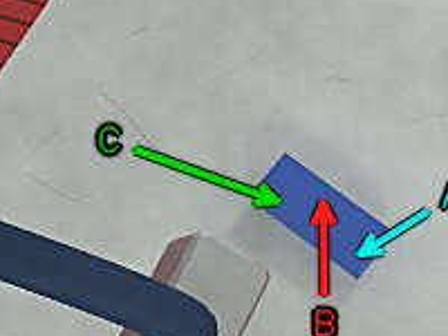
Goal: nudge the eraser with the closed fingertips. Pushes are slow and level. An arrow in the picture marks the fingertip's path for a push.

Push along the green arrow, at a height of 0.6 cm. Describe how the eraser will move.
It slides along with almost no turn.
